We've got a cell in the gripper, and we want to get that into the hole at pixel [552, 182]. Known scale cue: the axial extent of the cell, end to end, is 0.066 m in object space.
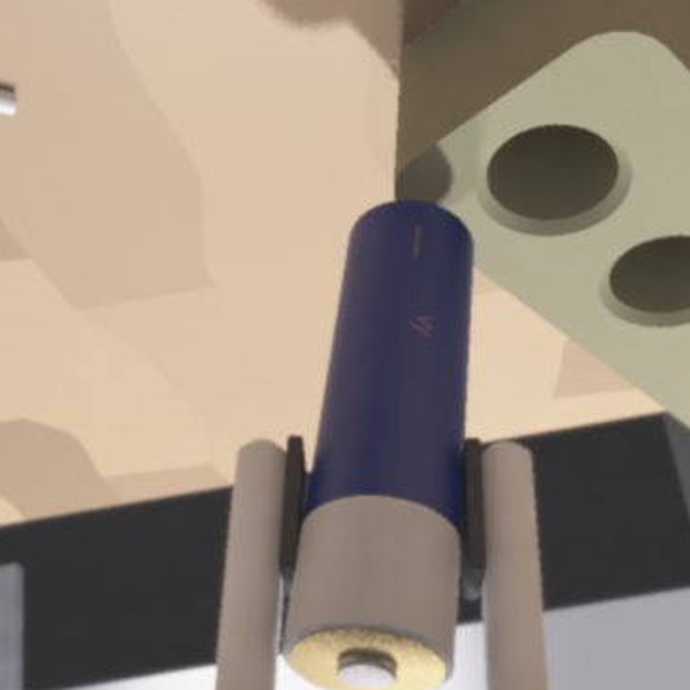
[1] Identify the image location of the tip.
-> (411, 246)
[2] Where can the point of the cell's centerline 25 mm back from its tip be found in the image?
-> (397, 377)
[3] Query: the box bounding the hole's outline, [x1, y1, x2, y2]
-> [486, 132, 619, 228]
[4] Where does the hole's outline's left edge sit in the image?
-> (486, 184)
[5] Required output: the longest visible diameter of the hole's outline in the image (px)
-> 134
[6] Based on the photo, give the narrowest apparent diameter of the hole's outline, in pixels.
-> 95
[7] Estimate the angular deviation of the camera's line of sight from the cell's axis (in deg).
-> 43
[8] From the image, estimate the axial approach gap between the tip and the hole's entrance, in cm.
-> 0.76
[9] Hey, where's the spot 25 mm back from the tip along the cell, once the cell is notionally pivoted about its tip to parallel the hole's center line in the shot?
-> (406, 387)
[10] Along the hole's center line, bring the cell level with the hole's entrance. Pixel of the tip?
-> (412, 208)
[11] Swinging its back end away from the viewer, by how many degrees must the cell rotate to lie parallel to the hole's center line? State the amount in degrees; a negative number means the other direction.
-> 5
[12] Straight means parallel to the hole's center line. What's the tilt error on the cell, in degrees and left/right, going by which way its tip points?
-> 2° right
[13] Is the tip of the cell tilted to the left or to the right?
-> The tip is tilted to the right.
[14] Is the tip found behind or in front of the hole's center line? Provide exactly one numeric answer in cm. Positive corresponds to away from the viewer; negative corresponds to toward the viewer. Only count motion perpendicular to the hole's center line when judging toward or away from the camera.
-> 0.43
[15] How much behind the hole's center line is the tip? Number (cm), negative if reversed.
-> 0.43
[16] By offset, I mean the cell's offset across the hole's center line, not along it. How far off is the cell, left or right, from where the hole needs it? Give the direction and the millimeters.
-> 20.5 mm left
